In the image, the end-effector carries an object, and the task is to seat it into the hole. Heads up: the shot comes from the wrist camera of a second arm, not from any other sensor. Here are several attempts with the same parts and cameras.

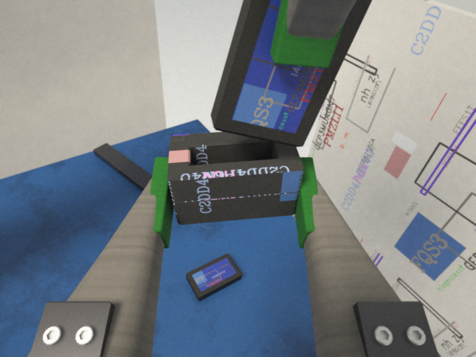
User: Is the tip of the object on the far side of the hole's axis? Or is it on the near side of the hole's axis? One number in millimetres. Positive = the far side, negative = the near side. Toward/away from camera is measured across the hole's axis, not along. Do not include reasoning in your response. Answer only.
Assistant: -5.3

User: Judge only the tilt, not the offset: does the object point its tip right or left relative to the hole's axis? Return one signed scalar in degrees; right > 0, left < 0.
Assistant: -18
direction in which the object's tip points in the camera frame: [-0.30, 0.80, 0.52]

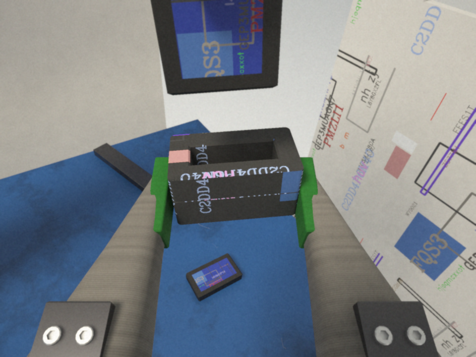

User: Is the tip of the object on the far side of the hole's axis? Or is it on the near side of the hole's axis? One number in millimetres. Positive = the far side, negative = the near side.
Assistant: -6.1

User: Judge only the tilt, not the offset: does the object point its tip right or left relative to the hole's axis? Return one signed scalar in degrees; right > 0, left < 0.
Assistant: 1
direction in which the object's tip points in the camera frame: [0.03, 0.76, 0.65]

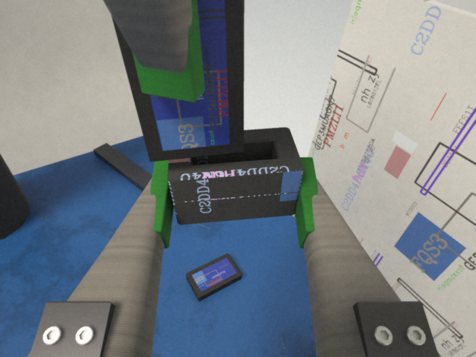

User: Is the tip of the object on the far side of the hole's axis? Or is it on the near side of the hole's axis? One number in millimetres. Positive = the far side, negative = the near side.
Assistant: -5.5

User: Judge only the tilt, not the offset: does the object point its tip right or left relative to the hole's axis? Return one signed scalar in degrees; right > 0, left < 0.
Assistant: 0
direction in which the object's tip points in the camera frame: [0.02, 0.71, 0.70]
